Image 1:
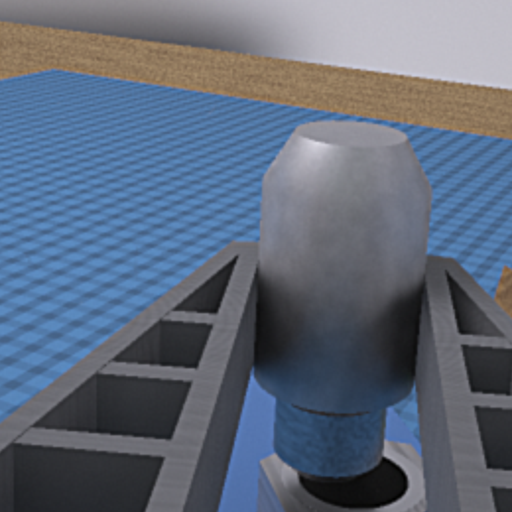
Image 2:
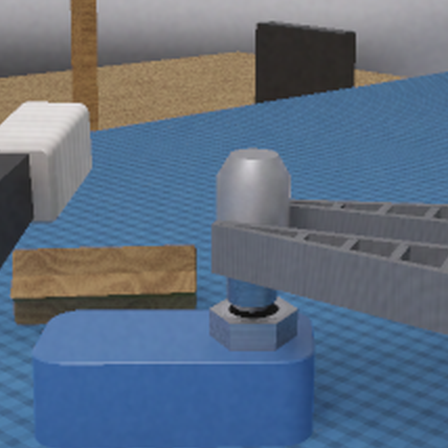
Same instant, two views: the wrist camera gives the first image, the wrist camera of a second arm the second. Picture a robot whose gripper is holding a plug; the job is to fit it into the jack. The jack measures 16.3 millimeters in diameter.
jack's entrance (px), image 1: (353, 477)
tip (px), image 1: (327, 461)
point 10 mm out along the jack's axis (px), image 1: (358, 416)
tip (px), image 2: (251, 305)
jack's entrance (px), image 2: (253, 308)
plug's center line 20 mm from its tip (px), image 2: (252, 244)
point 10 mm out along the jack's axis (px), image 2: (254, 279)
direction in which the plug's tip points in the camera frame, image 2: [-0.04, 0.98, 0.19]
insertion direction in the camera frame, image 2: [-0.04, 0.98, 0.19]
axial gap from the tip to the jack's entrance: 3 mm
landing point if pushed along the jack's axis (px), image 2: (251, 313)
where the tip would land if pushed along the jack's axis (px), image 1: (325, 478)

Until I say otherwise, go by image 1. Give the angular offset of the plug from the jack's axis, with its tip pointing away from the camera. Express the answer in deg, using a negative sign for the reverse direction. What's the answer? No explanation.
0

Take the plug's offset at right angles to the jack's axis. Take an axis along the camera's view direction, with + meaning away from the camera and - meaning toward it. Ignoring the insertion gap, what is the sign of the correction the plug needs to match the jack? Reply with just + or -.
+

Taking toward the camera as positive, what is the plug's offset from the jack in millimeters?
1 mm

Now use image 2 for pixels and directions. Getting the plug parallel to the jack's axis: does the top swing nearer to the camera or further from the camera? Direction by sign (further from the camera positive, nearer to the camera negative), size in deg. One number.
0
